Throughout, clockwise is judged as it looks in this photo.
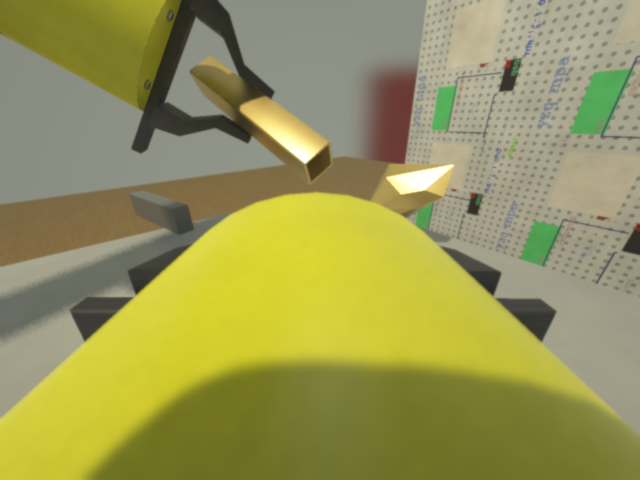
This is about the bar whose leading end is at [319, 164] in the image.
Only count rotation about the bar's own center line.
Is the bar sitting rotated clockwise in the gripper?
Yes
